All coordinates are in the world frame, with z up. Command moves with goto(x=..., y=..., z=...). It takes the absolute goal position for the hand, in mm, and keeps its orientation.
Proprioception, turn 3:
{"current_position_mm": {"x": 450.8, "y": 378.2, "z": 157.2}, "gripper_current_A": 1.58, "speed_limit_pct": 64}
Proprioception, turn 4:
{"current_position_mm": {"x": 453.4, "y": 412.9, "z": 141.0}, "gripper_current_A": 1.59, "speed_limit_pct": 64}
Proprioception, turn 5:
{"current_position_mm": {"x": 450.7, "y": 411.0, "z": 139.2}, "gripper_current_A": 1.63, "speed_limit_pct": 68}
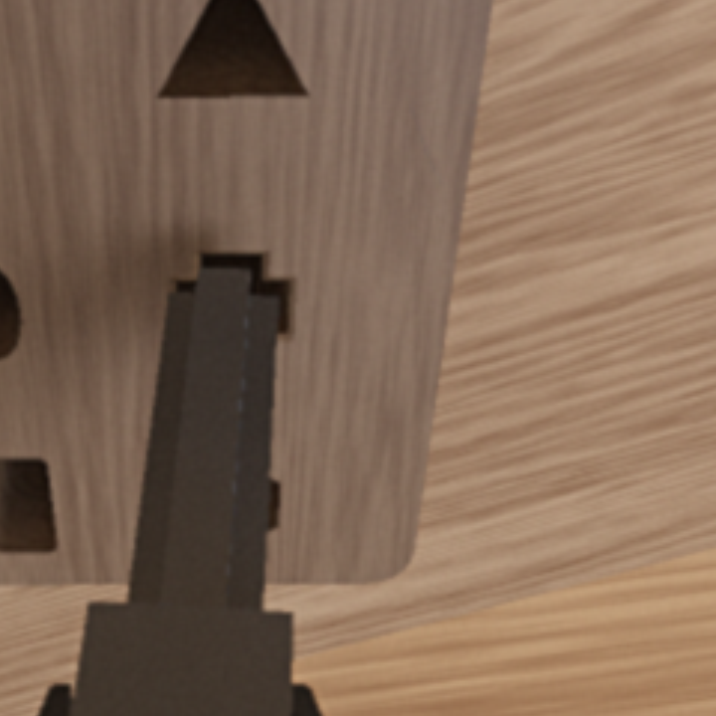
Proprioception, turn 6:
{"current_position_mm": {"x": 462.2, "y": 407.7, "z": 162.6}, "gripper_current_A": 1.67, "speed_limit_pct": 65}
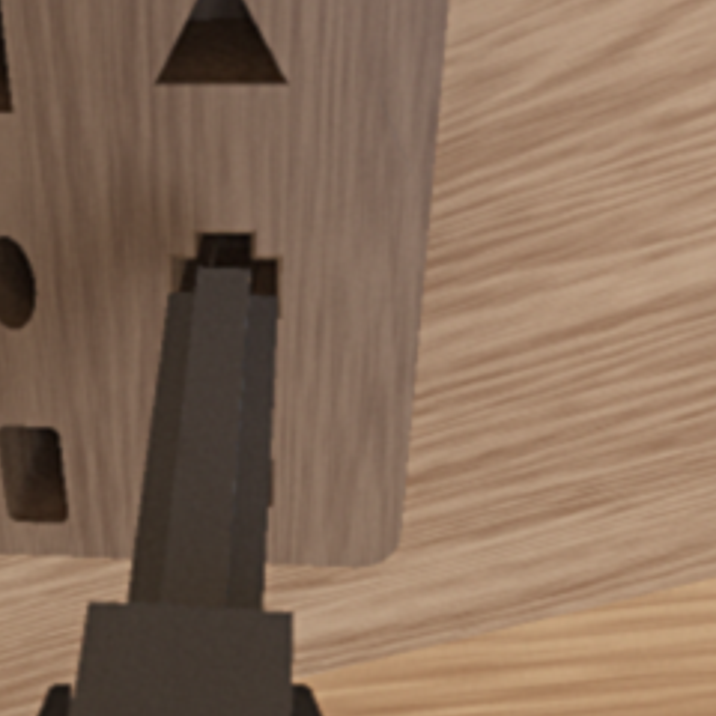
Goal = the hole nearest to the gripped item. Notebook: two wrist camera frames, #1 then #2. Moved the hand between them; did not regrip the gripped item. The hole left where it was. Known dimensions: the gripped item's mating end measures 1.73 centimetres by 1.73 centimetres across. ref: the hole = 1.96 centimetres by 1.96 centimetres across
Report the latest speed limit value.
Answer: 65%

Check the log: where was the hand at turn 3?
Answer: {"x": 450.8, "y": 378.2, "z": 157.2}

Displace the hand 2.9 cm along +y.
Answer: goto(x=462.2, y=436.7, z=162.6)
